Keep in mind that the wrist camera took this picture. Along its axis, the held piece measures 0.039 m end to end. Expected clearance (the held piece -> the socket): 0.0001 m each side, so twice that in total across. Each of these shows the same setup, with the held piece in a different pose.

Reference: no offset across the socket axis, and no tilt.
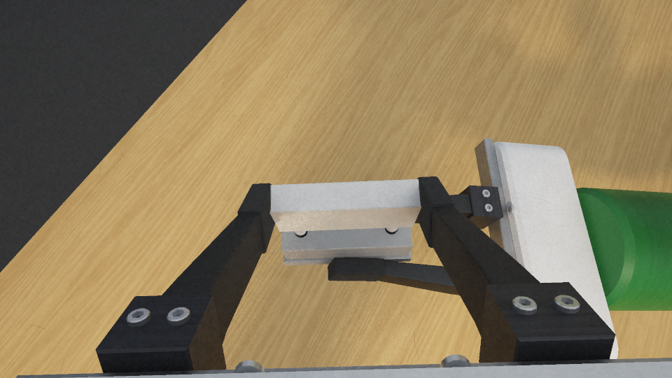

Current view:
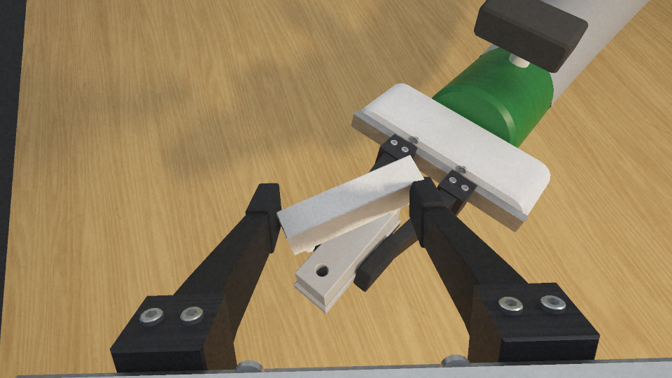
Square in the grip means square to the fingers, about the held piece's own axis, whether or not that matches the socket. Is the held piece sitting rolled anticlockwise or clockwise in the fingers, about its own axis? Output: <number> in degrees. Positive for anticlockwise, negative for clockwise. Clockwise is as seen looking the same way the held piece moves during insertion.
23
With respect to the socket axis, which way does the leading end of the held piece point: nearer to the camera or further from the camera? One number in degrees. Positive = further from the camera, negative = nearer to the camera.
7
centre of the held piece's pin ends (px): (350, 228)
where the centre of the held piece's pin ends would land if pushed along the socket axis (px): (350, 237)
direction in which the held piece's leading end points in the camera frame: [0.04, 0.38, 0.92]

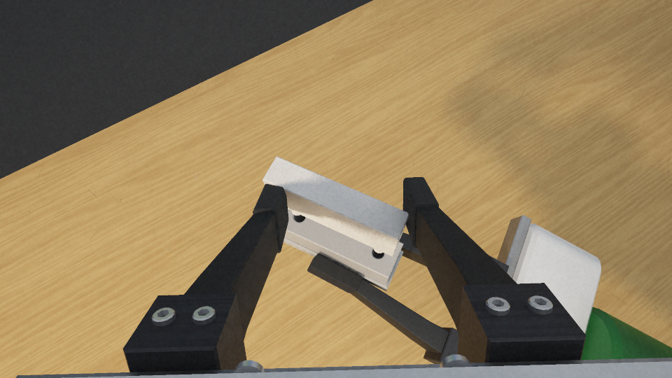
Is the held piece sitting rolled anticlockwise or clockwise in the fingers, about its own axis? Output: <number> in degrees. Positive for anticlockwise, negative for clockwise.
-28
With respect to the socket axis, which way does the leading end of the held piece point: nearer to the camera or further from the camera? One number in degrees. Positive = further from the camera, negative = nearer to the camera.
0
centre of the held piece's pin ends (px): (337, 228)
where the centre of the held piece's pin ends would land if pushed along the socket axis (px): (338, 233)
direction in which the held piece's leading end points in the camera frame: [0.04, 0.38, 0.92]

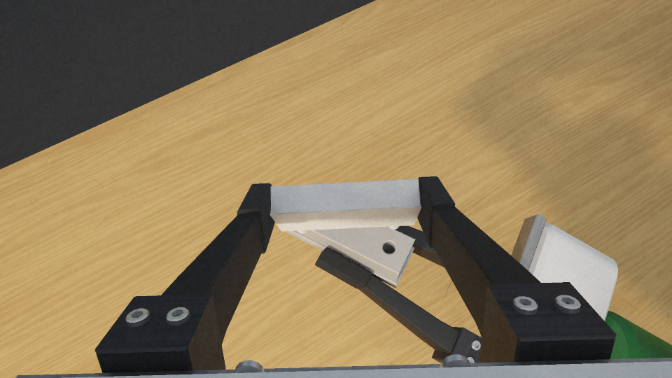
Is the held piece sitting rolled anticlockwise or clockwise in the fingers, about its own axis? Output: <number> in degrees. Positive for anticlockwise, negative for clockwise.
0
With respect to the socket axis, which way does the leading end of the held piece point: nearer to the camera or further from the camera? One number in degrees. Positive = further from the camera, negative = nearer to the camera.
2
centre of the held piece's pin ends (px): (348, 226)
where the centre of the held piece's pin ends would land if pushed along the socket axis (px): (348, 227)
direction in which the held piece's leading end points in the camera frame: [0.07, 0.35, 0.93]
